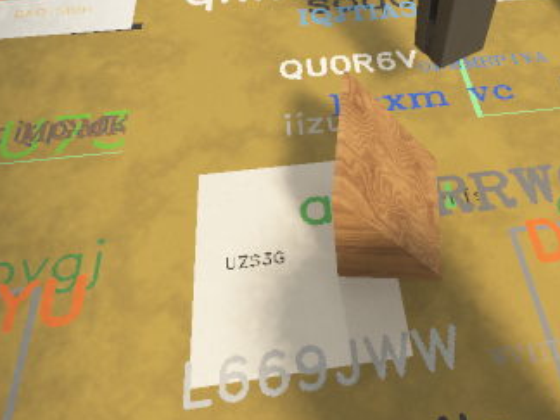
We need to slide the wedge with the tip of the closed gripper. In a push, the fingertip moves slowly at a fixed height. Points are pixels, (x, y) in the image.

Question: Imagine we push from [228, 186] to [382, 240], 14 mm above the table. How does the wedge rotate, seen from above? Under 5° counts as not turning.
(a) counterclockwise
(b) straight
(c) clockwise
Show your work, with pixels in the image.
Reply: In the image, it goes mostly right.
The center of mass is at [377, 189]. Projected to the push's height, it's at [376, 194].
The push's line passes below the center of mass.
Pushing right, below the center of mass, turns it counterclockwise.
Answer: a
